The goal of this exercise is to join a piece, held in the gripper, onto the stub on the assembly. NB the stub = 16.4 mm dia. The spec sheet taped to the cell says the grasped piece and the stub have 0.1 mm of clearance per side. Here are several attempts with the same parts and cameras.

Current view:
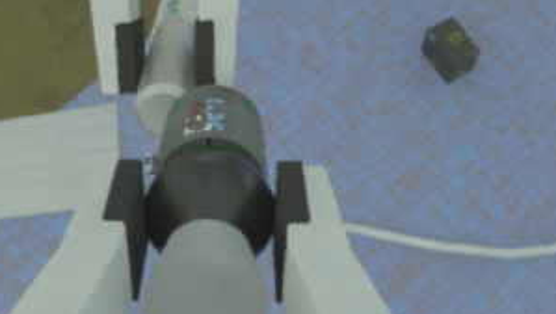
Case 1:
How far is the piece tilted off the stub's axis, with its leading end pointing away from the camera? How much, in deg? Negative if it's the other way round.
-1
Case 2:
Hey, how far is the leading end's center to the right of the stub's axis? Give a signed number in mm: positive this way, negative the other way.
13.4
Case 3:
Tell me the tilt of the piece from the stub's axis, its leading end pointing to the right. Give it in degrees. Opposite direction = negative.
0
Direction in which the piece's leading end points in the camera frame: [0.03, -0.63, 0.77]

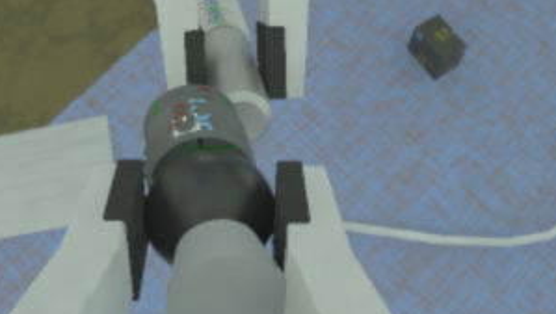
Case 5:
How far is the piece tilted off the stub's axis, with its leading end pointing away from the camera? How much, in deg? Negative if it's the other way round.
-3
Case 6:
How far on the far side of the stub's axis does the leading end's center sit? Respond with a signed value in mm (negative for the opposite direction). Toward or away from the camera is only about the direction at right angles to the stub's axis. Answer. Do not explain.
-2.0
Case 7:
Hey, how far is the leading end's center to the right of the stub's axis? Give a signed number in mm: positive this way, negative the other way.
-13.1
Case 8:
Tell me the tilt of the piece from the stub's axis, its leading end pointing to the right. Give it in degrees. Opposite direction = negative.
-3
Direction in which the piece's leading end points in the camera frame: [-0.13, -0.64, 0.76]

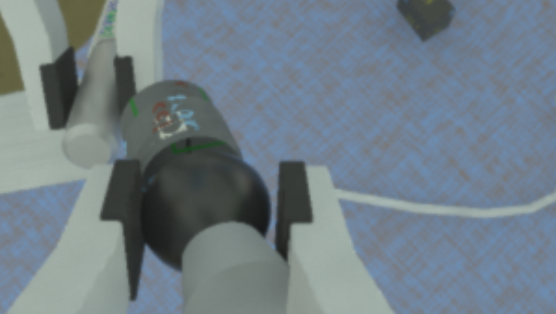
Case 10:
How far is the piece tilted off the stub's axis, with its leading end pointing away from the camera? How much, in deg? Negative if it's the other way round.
5
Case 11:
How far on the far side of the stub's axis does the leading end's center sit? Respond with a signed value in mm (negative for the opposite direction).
-20.4
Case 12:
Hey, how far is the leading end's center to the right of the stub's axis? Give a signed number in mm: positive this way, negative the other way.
19.0
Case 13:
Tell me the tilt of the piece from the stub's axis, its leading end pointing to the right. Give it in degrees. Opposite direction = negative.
-16
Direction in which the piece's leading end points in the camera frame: [-0.27, -0.66, 0.70]

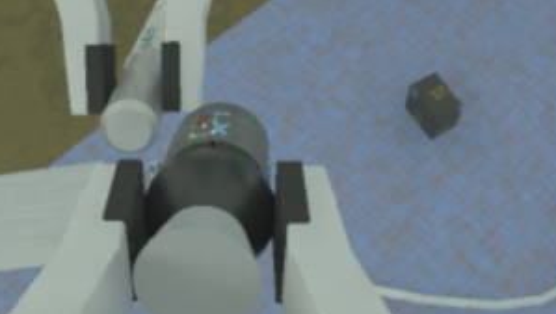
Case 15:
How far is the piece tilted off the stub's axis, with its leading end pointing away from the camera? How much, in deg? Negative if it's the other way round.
0
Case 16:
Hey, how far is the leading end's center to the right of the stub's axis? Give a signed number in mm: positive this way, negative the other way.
25.1
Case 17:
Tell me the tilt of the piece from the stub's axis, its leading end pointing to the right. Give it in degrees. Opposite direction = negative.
3
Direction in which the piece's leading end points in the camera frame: [0.08, -0.50, 0.86]

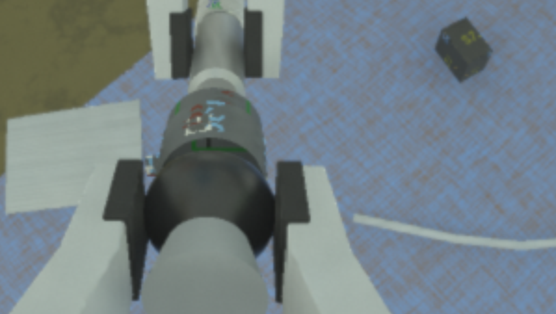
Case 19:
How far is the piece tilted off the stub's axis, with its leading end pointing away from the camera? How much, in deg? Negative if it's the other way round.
0
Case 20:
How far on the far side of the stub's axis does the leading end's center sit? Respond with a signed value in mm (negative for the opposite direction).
0.0
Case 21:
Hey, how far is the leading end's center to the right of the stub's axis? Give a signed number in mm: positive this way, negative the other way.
0.0
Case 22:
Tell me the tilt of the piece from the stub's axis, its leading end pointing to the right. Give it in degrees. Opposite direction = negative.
0
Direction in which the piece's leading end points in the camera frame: [0.03, -0.61, 0.79]

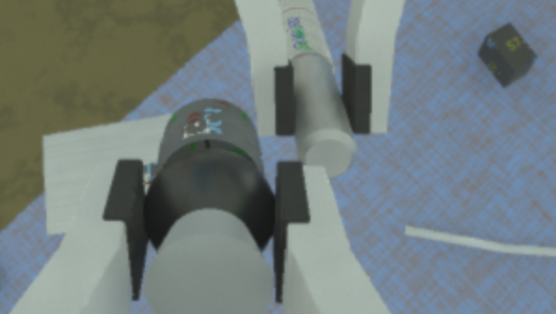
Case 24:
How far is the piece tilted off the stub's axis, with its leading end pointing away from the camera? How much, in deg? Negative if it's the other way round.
7
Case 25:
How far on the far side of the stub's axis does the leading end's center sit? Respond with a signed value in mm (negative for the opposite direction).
-10.1
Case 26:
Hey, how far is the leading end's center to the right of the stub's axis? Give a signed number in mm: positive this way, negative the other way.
-30.5
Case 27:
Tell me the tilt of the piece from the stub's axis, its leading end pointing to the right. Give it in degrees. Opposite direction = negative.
-2
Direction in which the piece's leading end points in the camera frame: [0.00, -0.53, 0.85]

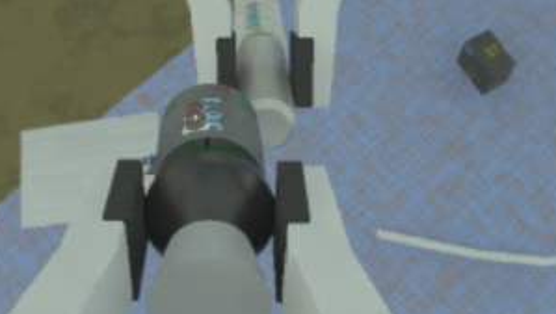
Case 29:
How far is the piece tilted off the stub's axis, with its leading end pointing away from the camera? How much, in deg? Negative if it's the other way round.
-2
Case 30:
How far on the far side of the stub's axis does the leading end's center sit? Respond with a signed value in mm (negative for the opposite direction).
-5.1
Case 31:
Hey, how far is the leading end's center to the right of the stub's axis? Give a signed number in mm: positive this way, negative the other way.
-14.9
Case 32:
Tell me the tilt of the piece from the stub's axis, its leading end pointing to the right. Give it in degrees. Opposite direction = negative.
-2
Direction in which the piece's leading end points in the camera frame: [0.00, -0.64, 0.77]

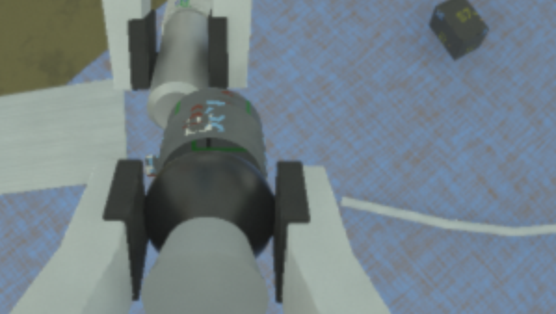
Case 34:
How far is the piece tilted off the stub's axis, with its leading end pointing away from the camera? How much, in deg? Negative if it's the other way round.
4
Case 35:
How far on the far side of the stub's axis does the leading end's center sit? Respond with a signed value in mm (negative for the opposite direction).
0.7
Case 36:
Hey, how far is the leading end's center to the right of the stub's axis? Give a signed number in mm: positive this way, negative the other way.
10.2
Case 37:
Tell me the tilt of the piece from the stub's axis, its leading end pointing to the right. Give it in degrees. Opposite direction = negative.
0
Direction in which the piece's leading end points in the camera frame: [0.03, -0.61, 0.79]
